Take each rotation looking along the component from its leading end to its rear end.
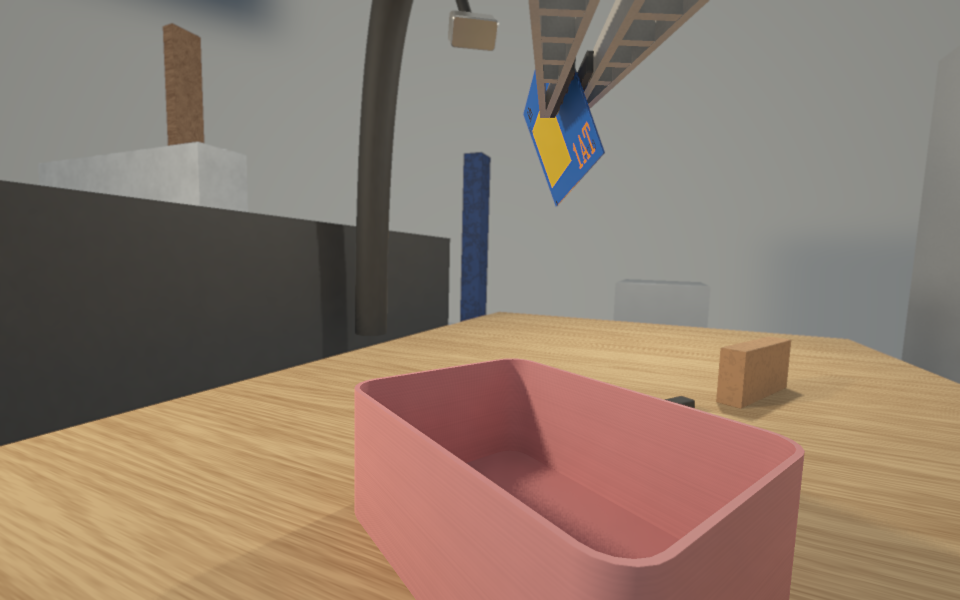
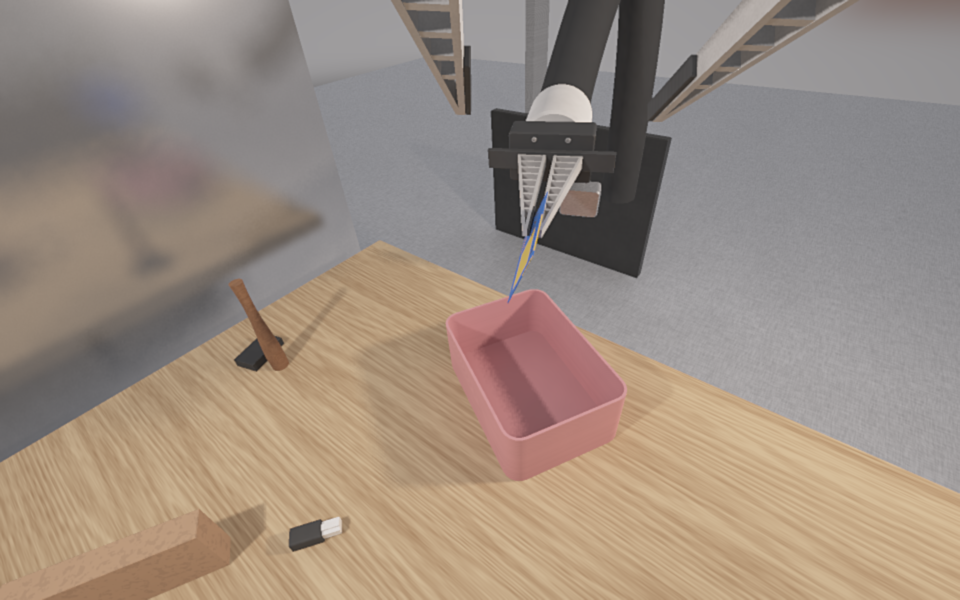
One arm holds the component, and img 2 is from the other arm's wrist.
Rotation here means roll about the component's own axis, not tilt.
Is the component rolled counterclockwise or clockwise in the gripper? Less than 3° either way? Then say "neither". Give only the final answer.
clockwise
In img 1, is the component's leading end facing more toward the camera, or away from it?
away
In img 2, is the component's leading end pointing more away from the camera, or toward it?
toward
